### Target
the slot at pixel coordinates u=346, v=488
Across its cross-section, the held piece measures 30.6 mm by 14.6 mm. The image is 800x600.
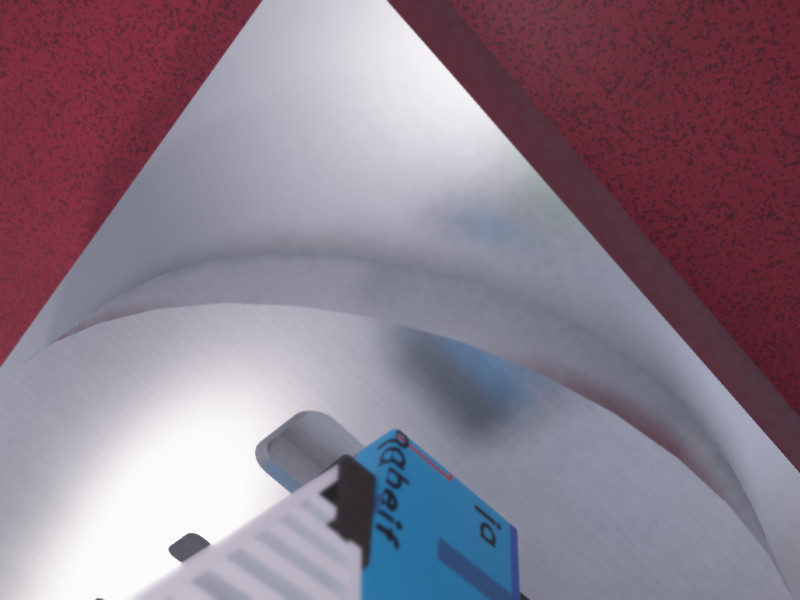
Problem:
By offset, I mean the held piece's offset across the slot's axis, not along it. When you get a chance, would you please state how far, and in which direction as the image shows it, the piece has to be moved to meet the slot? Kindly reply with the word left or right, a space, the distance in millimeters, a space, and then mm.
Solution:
left 15.9 mm
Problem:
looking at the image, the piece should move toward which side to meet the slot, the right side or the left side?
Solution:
the left side
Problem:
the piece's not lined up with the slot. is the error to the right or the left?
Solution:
to the right
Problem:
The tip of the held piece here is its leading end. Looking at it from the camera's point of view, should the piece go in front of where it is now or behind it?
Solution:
behind
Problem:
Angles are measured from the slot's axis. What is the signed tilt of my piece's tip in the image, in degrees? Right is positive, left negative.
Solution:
-4°
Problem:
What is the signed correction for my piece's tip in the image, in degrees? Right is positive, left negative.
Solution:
4°
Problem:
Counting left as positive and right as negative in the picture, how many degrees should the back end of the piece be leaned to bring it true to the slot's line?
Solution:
4°
